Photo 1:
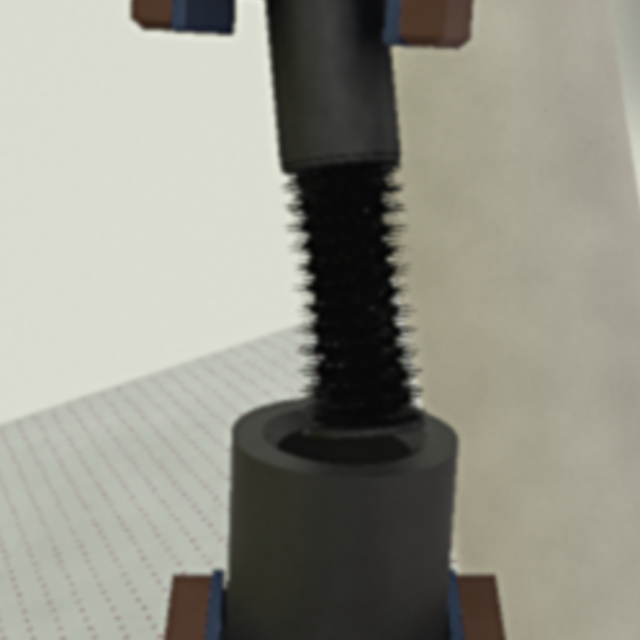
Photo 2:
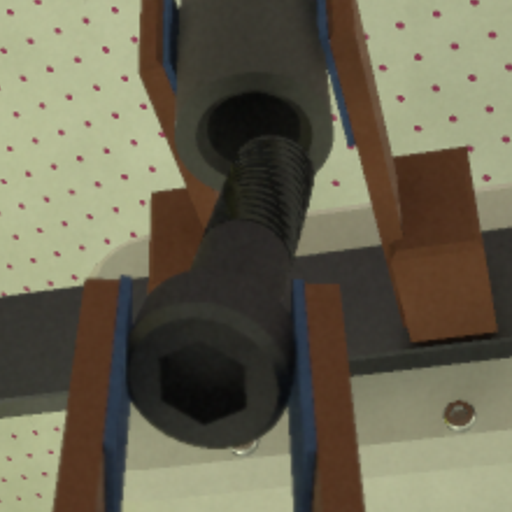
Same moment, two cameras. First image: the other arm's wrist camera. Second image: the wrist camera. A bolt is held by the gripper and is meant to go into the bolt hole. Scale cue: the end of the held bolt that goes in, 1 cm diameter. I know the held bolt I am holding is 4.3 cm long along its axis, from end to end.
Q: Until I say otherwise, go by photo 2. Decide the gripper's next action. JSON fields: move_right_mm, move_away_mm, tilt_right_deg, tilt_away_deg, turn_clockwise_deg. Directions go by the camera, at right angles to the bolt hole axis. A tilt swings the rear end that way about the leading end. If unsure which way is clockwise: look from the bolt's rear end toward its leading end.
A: {"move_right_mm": -2.2, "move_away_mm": -3.8, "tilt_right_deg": 10, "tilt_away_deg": 14, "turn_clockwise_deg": 0}
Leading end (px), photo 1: [365, 432]
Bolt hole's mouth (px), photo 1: [345, 434]
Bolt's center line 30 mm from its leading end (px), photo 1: [330, 51]
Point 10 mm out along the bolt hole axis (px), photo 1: [350, 315]
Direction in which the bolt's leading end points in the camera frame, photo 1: [0.09, 1.00, -0.01]
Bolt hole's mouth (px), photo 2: [254, 136]
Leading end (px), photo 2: [274, 171]
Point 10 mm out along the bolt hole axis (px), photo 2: [256, 193]
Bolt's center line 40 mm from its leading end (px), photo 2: [208, 367]
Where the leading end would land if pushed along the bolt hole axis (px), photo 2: [273, 161]
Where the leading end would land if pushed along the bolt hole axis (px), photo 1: [364, 453]
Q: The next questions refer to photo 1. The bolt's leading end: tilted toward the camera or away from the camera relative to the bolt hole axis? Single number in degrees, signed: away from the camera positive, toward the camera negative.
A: -14.8
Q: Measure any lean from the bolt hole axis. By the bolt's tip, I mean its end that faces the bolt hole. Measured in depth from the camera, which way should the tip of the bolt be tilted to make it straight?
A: Away from the camera
